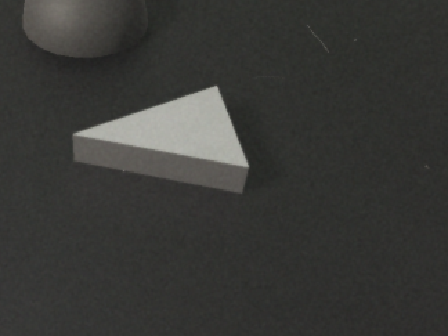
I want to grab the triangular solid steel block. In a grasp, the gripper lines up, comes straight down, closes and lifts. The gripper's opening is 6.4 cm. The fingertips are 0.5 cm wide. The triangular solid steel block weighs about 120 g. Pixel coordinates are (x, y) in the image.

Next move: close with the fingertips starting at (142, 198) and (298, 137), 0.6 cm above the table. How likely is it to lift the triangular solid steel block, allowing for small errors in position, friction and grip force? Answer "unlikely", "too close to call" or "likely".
too close to call
